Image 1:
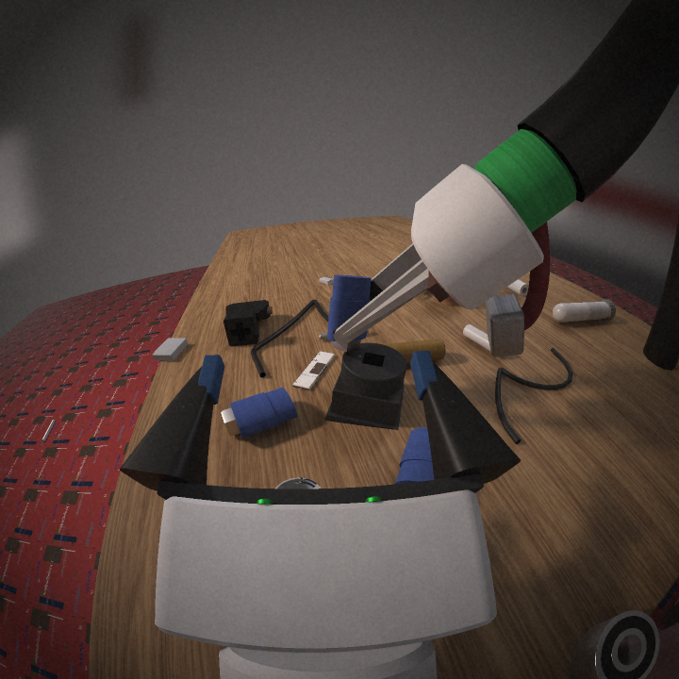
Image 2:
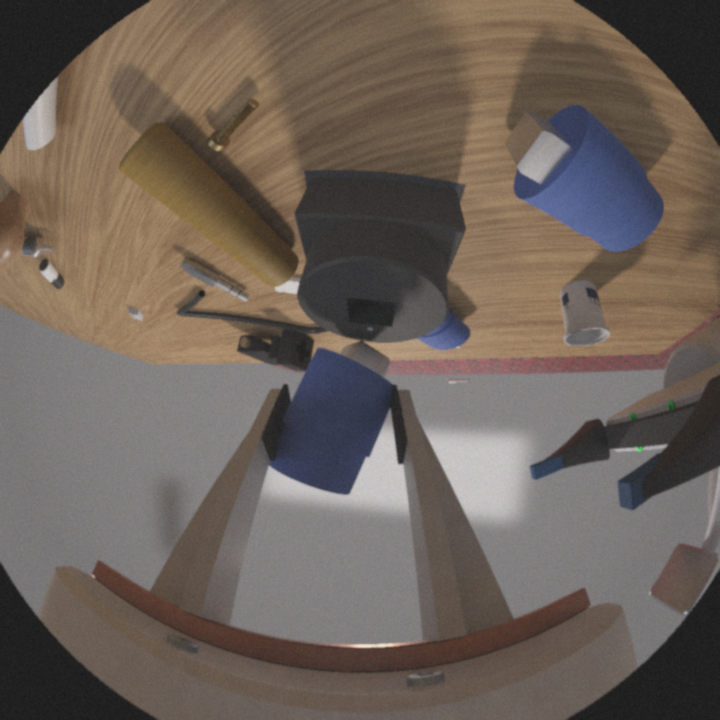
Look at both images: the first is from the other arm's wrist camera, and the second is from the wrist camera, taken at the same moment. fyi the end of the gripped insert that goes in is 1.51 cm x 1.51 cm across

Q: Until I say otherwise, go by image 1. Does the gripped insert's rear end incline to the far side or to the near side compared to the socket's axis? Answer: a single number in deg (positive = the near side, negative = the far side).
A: -16

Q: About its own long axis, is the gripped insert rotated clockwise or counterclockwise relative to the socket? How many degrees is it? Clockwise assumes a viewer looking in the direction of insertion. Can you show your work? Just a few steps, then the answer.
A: Across its tip, its midline runs from (340, 346) to (352, 350)
Matched to the socket, that would run from (337, 347) to (354, 349)
So it's rolled about 31° clockwise
Answer: 31 degrees clockwise

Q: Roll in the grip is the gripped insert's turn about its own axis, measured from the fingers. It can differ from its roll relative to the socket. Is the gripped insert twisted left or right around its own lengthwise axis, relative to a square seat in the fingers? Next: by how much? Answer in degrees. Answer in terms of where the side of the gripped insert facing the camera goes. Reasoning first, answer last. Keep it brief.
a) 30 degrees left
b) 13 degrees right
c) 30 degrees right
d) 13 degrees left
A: Across its tip, its midline runs from (340, 346) to (352, 350)
Square in the fingers, that would run from (337, 347) to (354, 349)
So it's rolled about 30° left
Answer: a

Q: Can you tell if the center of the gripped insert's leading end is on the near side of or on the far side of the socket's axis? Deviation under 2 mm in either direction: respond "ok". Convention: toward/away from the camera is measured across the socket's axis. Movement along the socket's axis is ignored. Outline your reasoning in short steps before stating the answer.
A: Image 1: tip at (346, 348), socket at (373, 359)
Image 2: tip at (367, 351), socket at (371, 313)
Let g be the gap along the axis, d the offset away from image 1's camera, and s the offset to the right in image 1
s ≈ -21.9 mm
In image 1 it looks 4.8 mm out along the axis: 0.83 g + 0.56 d + 0.03 s = 4.8
In image 2 it looks 0.2 mm across the axis (right is positive): -0.99 d - 0.15 s = 0.2
Solving: g = 4.5 mm, d = 3.1 mm
Answer: far side

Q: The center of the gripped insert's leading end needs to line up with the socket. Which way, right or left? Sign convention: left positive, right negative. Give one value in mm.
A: -21.9

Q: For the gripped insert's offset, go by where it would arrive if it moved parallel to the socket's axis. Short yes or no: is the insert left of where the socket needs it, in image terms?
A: Yes
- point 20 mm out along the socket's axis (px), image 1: (377, 337)
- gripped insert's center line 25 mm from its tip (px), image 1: (349, 316)
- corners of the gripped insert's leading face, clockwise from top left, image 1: (334, 347), (345, 345), (358, 349), (346, 352)
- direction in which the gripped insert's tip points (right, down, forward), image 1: [-0.09, 0.96, 0.25]
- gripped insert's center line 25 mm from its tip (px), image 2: (342, 407)
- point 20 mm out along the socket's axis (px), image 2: (364, 369)
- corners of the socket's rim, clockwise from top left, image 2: (346, 297), (397, 302), (392, 326), (348, 322)
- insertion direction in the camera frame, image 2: [0.11, -0.93, 0.36]
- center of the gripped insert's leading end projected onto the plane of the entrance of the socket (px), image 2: (368, 340)
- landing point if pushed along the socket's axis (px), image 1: (345, 353)

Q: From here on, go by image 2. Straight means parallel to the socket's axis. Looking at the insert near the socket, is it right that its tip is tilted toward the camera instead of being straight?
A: Yes

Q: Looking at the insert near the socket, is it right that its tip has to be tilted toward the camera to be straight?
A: No
